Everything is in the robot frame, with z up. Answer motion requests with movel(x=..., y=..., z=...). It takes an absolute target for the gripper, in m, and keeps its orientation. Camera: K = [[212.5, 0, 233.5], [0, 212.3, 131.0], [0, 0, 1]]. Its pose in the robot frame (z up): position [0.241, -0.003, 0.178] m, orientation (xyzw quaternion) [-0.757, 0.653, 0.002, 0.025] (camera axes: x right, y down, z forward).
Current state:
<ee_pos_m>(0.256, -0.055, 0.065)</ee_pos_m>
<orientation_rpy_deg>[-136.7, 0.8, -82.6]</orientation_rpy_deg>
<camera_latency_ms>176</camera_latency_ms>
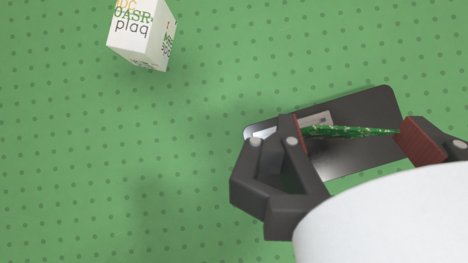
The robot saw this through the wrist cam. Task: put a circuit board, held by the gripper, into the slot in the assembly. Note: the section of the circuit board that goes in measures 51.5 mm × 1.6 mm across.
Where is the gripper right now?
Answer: (0.256, -0.055, 0.065)

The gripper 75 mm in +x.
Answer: movel(x=0.331, y=-0.055, z=0.065)

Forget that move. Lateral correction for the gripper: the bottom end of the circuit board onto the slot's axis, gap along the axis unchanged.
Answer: movel(x=0.262, y=-0.050, z=0.065)
